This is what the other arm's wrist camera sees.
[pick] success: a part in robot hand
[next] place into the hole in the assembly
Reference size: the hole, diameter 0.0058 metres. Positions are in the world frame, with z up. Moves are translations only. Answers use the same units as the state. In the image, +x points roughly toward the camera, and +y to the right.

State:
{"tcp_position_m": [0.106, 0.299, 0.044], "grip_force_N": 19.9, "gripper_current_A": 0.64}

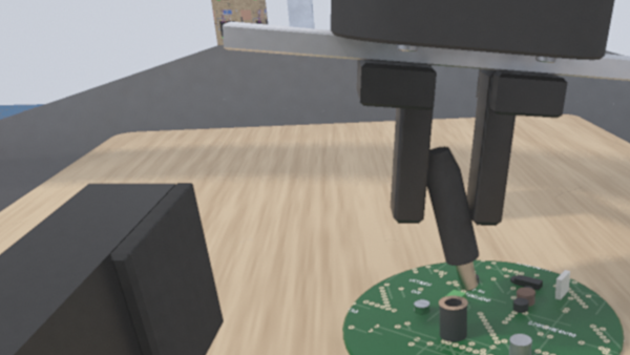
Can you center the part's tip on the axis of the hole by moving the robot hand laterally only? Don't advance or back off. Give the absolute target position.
[0.104, 0.294, 0.044]
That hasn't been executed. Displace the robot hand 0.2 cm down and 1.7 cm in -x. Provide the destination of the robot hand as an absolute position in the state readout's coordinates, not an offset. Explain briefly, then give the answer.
Now at [0.106, 0.299, 0.044]
Move by [-0.017, 0.000, -0.002]
x: 0.106 - 0.017 = 0.089
y: 0.299 + 0.000 = 0.299
z: 0.044 - 0.002 = 0.042
So: [0.089, 0.299, 0.042]
